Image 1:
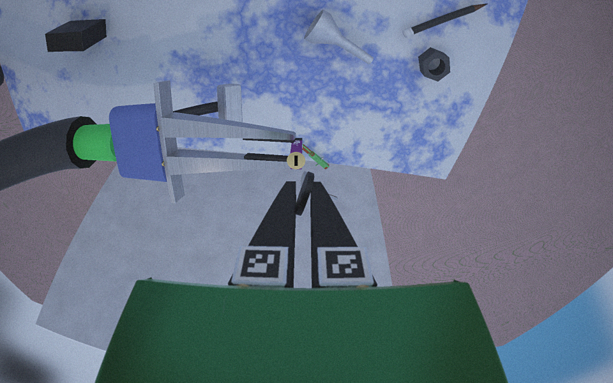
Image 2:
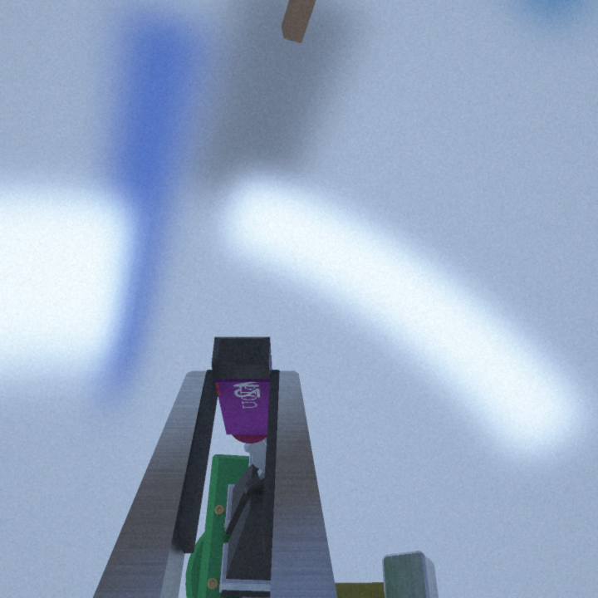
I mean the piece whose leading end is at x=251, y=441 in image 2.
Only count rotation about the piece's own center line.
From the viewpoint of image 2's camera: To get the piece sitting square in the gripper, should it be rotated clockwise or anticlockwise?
Clockwise
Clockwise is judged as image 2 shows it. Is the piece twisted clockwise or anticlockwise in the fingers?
Anticlockwise
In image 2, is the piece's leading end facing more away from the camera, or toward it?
Toward
